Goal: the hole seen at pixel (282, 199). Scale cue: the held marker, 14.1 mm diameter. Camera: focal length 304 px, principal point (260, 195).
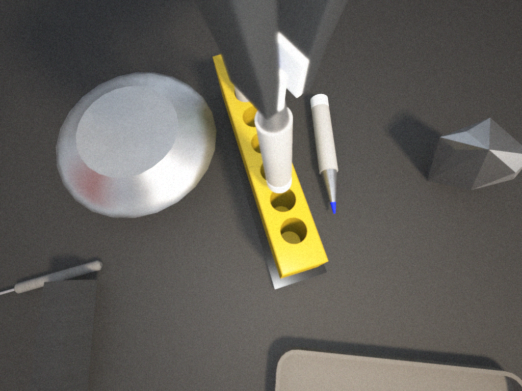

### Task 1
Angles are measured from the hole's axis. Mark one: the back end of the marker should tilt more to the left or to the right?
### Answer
right

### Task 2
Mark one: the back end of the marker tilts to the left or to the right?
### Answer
left

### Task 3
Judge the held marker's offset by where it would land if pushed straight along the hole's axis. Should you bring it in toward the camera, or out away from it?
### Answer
In toward the camera

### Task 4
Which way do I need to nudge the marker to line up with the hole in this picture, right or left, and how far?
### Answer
Right, 3.1 mm

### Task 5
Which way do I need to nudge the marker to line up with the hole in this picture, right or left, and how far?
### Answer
Right, 3.1 mm
